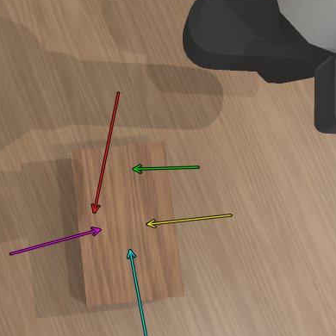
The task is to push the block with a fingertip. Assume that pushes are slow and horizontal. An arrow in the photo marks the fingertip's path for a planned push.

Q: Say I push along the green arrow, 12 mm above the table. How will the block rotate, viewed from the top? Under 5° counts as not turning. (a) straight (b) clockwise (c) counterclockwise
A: c
